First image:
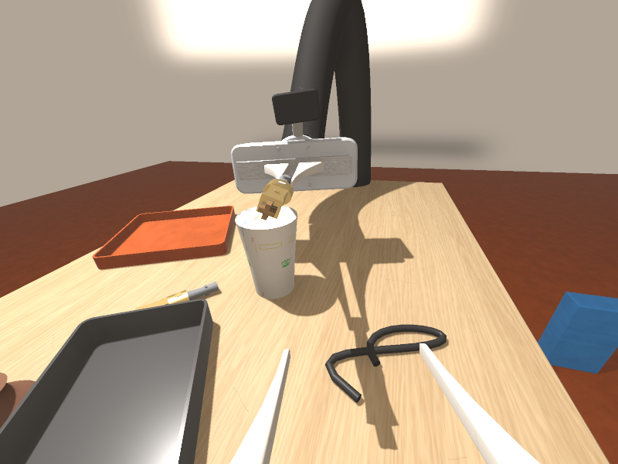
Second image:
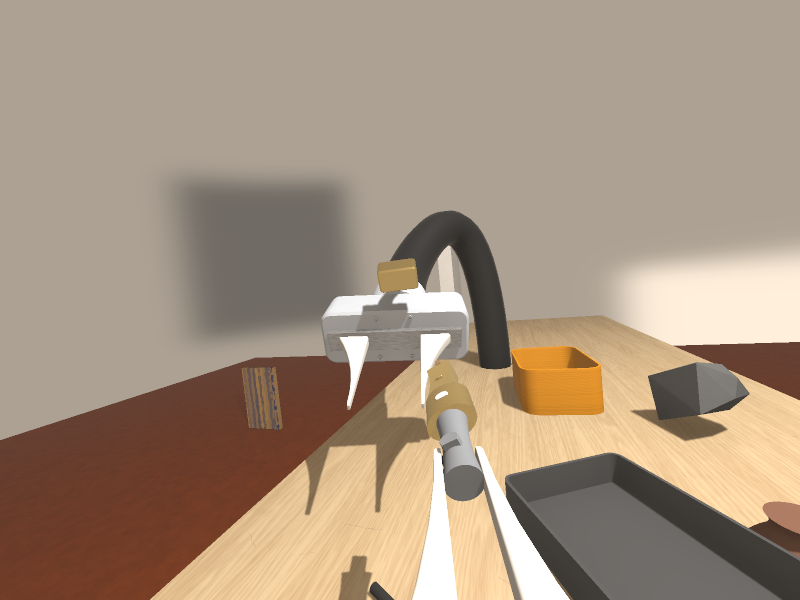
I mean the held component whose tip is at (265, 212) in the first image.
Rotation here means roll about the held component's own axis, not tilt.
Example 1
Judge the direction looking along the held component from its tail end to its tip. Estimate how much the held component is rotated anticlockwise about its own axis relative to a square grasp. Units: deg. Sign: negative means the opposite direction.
25.1

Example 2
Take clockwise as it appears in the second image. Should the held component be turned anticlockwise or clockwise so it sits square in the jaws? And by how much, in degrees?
Clockwise, 25.1°

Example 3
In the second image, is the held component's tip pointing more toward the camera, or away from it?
Away
